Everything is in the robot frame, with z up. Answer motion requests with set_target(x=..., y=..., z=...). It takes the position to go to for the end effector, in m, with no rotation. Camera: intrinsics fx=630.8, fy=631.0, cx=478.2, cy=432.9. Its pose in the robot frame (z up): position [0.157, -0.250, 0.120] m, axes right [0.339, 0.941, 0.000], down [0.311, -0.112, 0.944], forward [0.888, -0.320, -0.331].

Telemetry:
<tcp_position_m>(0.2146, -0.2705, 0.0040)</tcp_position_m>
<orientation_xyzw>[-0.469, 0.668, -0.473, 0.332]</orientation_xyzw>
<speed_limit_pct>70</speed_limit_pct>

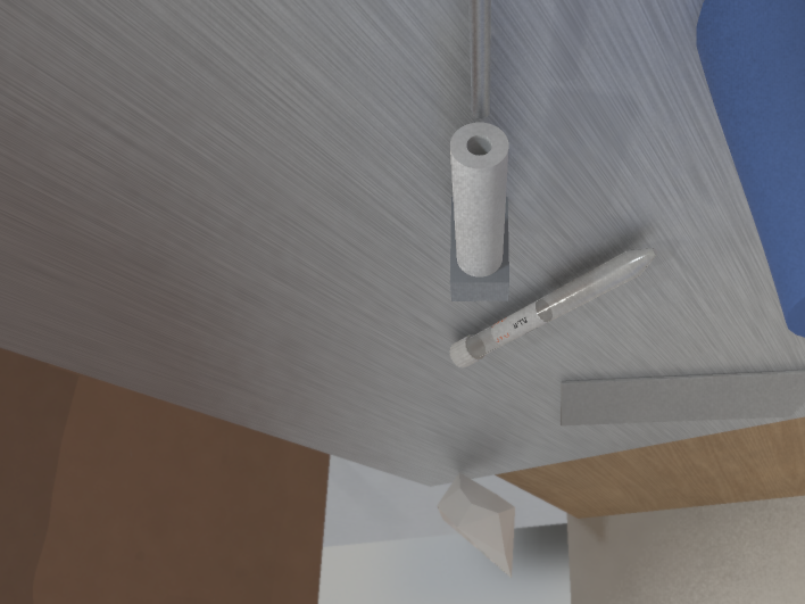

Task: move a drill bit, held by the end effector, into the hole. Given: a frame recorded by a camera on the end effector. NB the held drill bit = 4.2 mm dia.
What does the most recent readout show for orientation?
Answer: [-0.469, 0.668, -0.473, 0.332]
